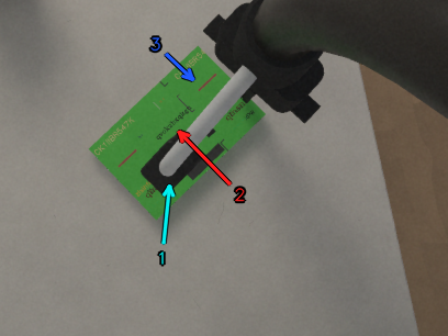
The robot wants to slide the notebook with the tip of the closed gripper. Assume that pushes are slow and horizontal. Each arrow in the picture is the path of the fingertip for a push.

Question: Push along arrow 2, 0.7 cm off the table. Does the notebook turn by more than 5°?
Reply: No.
